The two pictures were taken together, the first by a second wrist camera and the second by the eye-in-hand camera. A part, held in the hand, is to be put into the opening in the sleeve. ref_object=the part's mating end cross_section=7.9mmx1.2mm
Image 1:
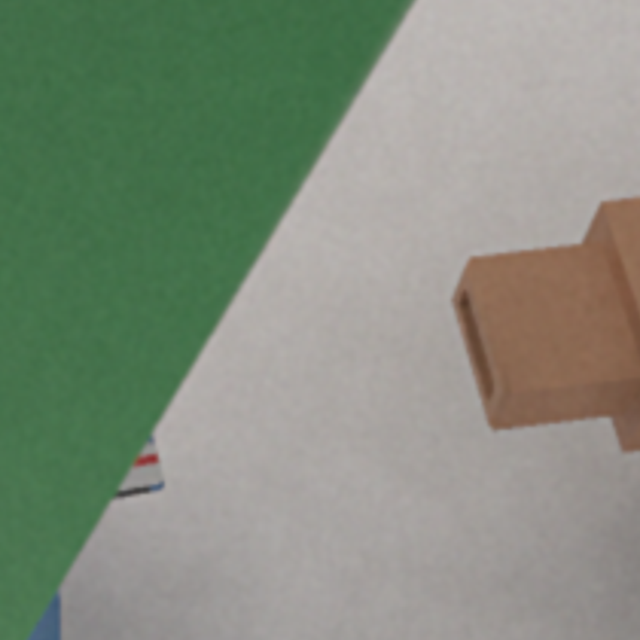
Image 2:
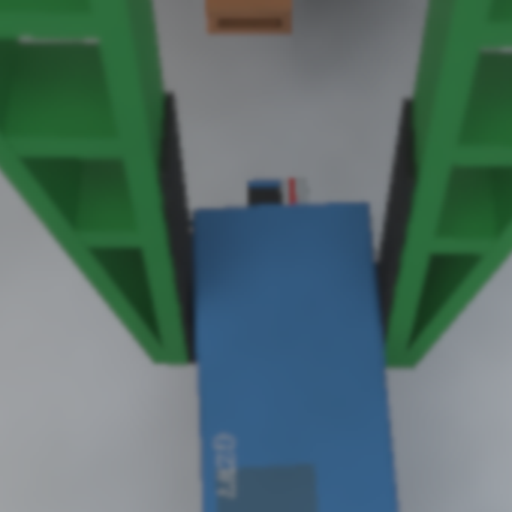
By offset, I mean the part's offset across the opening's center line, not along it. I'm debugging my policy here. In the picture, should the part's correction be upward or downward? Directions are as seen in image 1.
Upward

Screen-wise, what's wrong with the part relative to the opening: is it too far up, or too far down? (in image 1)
It's too far down on the screen.

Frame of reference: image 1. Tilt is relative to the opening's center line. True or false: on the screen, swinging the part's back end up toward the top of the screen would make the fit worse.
False

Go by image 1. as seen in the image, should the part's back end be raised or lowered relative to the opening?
it should be raised.
